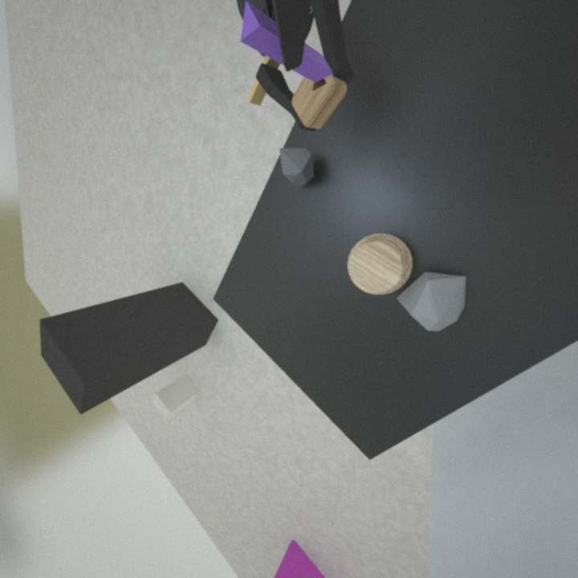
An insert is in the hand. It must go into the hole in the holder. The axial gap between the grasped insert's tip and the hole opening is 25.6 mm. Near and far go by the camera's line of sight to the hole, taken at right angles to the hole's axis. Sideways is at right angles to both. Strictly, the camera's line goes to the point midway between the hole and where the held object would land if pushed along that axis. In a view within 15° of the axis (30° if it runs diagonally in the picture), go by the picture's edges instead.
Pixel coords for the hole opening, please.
(318, 81)
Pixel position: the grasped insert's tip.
(323, 70)
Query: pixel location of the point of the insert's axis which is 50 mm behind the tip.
(262, 32)
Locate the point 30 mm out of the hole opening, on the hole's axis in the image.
(289, 71)
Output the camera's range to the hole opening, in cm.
23.2 cm
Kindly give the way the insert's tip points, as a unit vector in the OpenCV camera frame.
[0.64, -0.28, 0.72]
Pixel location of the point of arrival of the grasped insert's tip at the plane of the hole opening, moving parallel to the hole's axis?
(347, 79)
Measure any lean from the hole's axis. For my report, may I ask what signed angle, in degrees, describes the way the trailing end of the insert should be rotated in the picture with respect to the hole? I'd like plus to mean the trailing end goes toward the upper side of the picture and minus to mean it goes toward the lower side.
-6°
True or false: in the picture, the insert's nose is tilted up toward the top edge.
False
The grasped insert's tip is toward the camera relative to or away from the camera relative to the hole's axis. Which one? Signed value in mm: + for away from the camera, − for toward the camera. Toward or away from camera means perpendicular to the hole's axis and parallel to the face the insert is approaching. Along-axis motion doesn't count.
-23.6
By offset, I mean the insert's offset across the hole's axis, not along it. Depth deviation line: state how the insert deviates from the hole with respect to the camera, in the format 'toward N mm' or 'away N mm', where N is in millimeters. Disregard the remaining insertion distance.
toward 23.6 mm
